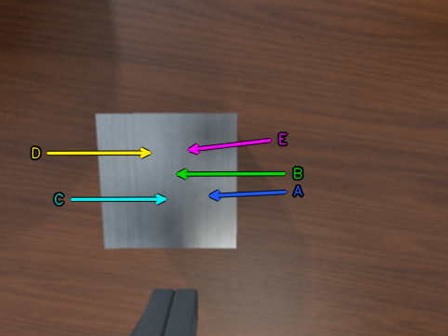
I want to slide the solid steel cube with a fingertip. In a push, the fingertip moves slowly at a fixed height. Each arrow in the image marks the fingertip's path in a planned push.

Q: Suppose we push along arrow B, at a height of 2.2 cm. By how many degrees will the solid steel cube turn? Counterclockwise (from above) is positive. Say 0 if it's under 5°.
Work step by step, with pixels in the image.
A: The push goes from (284, 173) to (178, 174).
In the image, it goes mostly left.
The center of mass is at (177, 174).
The push's line passes through the center of mass.
Pushing left, through the center of mass, slides it with almost no turn.
Answer: 0
